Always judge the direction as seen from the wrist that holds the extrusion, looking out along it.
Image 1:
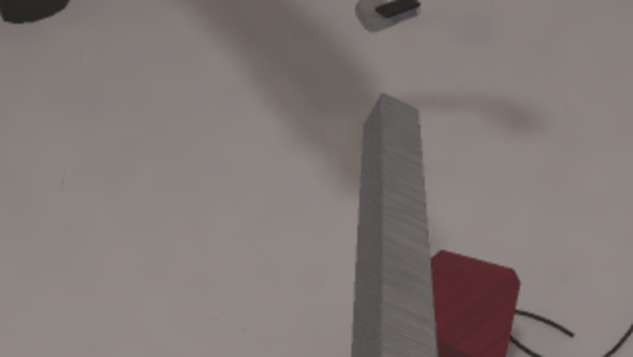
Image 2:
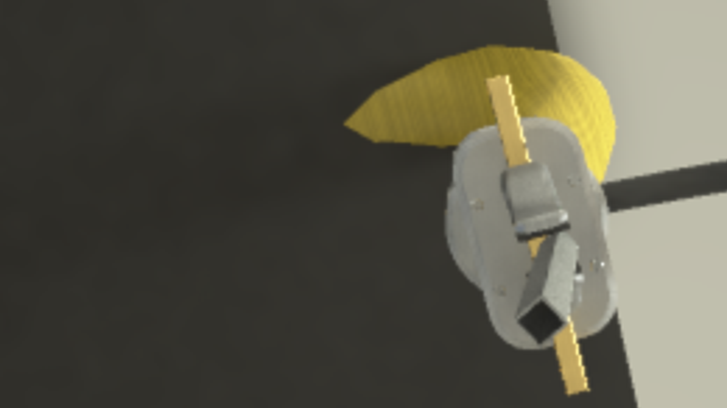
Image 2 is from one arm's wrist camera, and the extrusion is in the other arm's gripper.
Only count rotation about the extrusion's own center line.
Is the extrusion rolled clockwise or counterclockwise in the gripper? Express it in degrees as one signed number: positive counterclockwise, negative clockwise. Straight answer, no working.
-28

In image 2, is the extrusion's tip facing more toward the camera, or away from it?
toward

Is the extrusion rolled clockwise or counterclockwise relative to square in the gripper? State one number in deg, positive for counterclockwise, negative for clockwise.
-28
